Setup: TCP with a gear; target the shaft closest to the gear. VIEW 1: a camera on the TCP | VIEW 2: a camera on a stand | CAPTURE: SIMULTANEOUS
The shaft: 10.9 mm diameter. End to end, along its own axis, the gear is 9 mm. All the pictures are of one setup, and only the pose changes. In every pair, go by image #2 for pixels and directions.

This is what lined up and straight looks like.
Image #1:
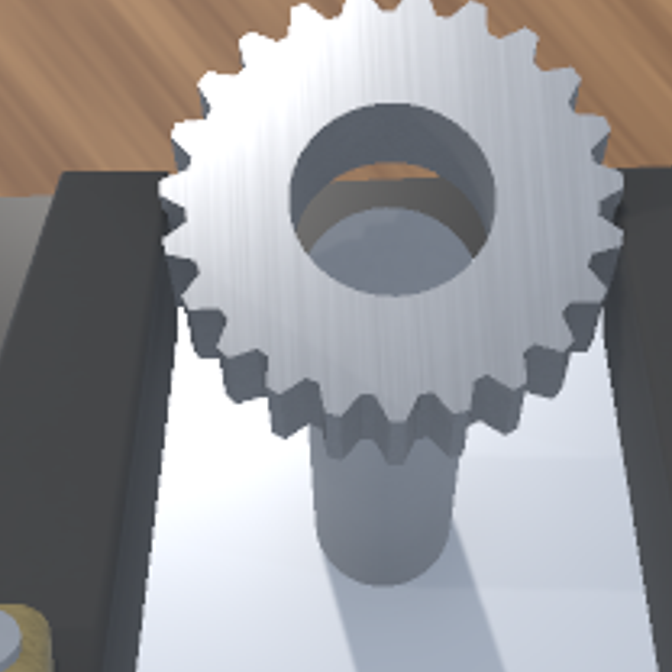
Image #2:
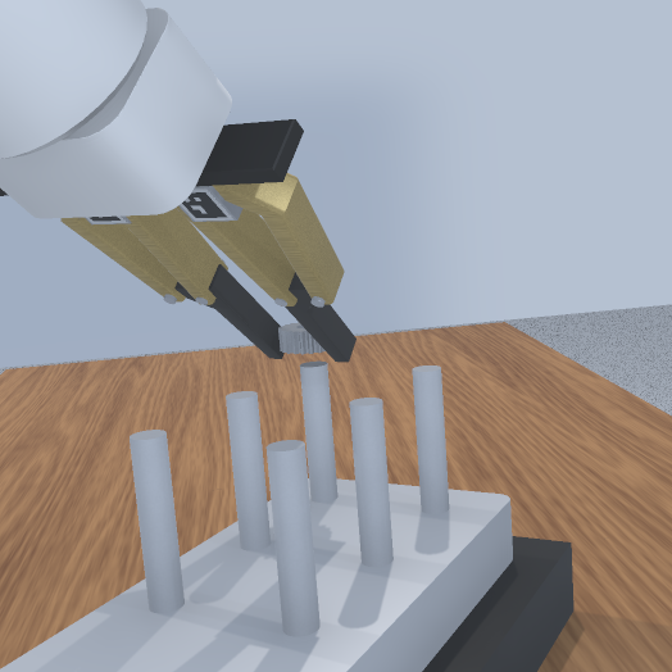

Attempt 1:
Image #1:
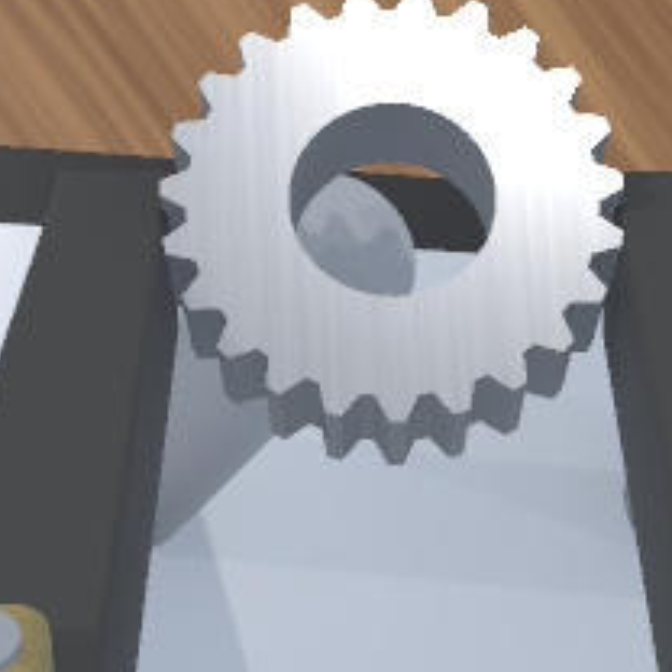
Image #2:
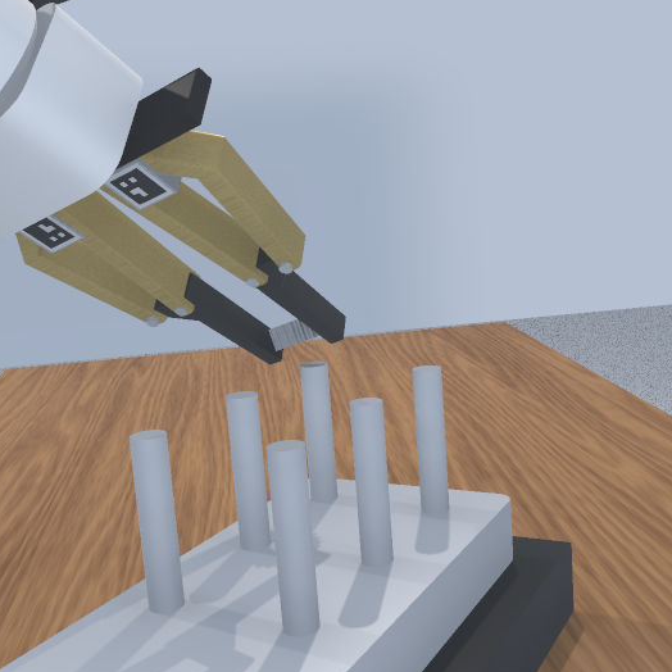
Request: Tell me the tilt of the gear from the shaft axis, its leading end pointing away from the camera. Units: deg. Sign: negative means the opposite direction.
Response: -10

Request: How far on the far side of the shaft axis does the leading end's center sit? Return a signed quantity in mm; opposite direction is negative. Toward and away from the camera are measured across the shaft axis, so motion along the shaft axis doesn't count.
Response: -3.1

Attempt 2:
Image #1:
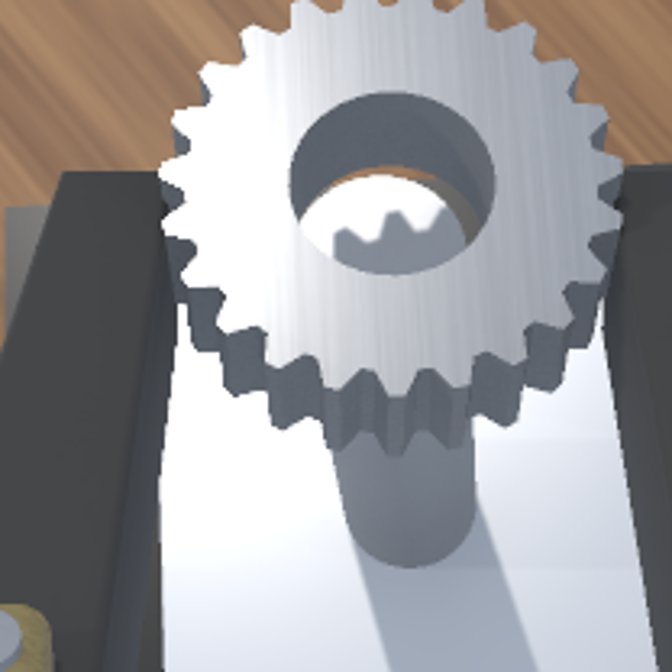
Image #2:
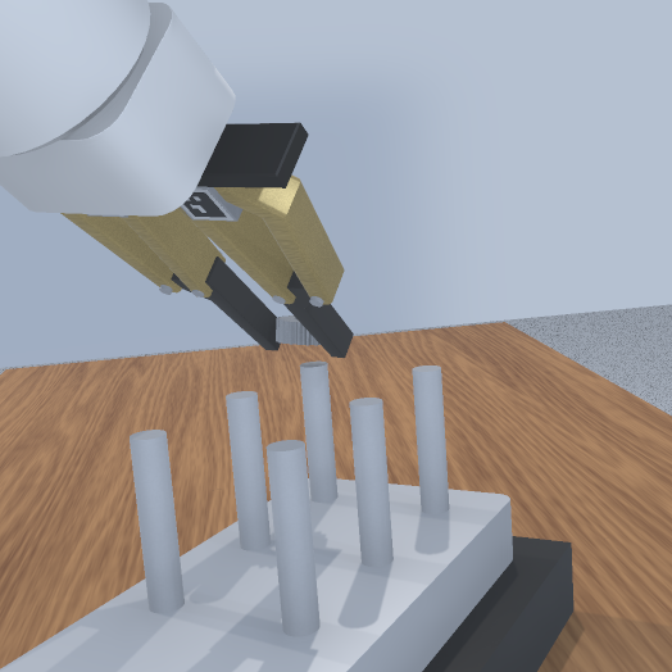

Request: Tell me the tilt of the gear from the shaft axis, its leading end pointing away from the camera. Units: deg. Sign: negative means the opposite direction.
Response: -2

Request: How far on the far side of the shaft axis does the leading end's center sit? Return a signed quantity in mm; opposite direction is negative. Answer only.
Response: -3.7

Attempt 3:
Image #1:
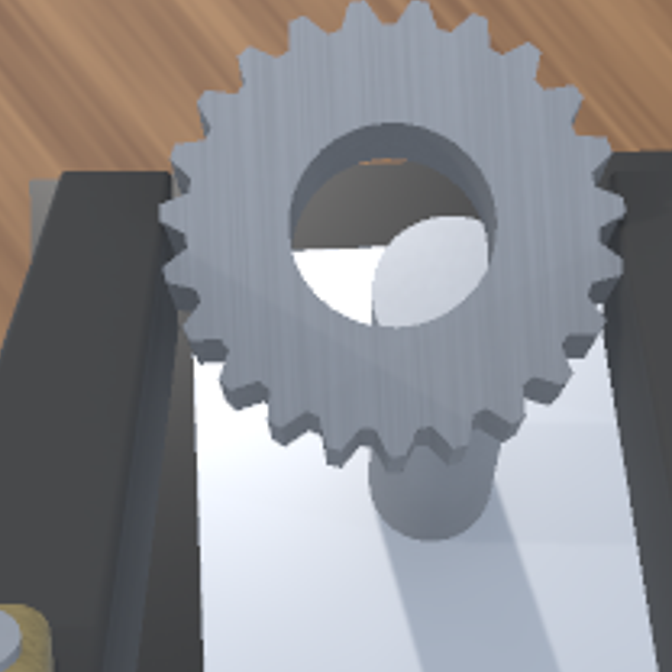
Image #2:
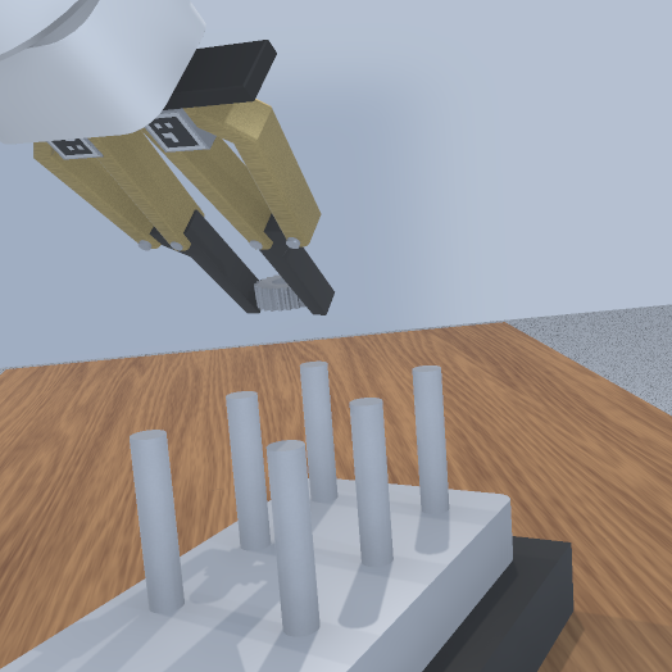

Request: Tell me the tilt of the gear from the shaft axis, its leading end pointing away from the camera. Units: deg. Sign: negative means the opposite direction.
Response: 6

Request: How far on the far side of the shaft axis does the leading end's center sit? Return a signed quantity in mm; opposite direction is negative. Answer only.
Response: -2.3

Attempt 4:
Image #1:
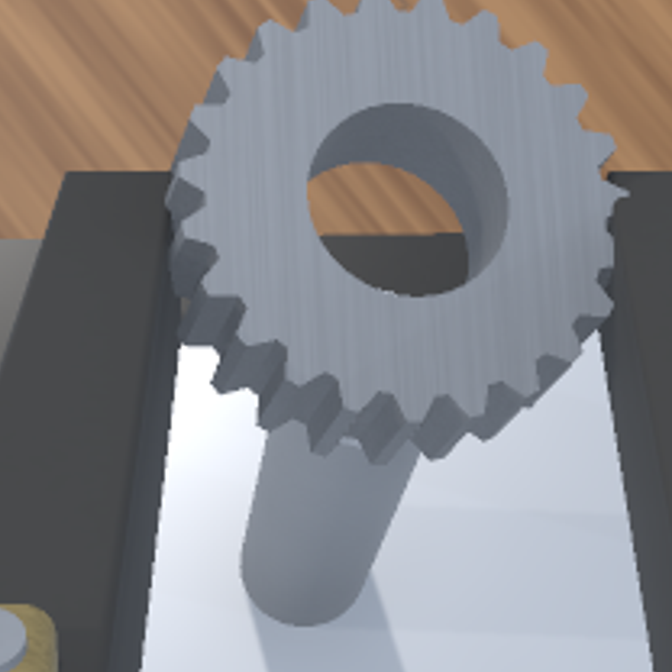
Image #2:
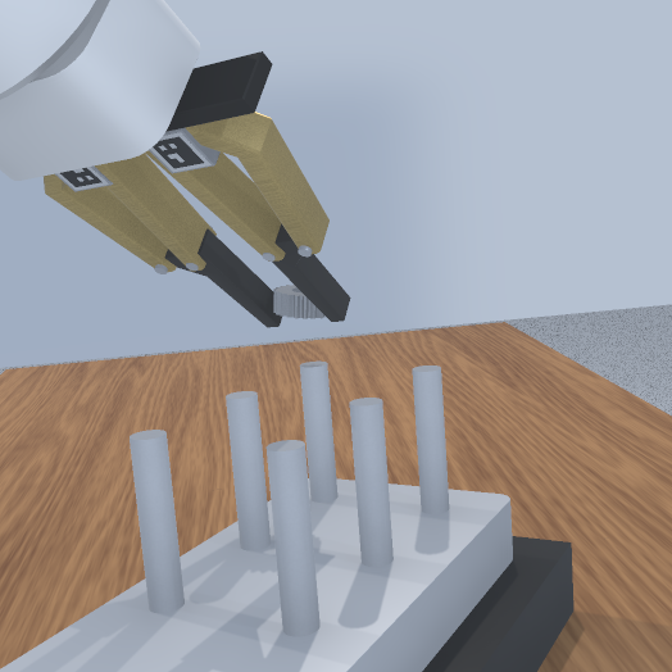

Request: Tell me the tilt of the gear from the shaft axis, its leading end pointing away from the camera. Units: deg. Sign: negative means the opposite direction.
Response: 4

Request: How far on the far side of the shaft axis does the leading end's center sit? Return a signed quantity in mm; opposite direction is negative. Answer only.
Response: 1.0

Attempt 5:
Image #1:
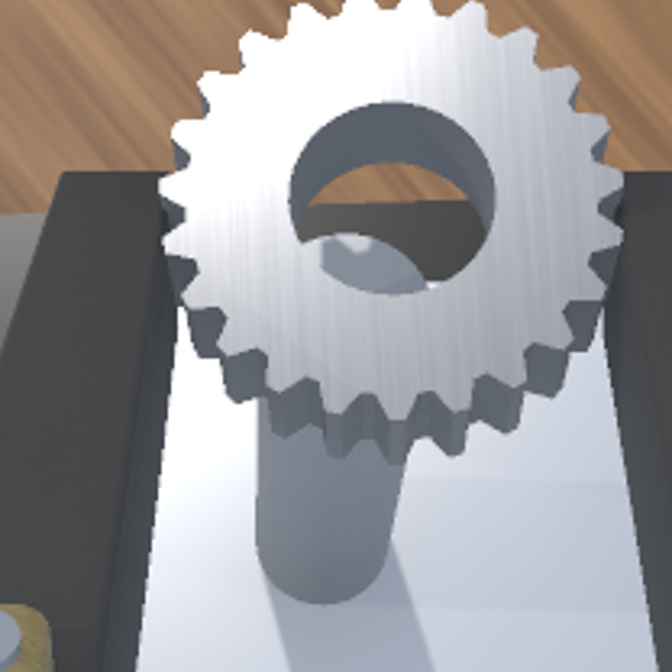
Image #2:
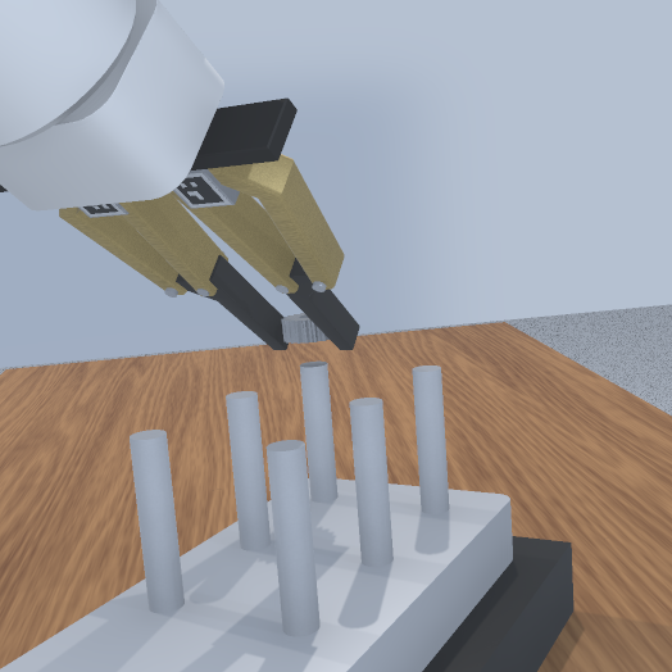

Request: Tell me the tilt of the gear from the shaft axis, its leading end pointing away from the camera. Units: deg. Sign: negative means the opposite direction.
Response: -1

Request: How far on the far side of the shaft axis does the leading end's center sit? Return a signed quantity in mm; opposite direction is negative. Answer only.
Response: -1.2
